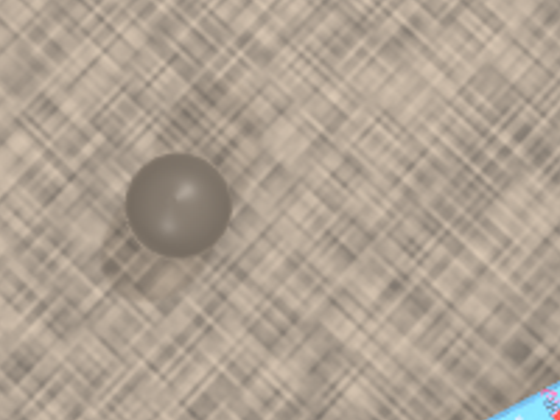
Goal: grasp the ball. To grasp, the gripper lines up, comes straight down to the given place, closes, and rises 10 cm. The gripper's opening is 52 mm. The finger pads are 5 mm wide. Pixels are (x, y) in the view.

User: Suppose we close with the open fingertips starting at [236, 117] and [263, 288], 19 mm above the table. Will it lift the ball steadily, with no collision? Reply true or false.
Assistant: false
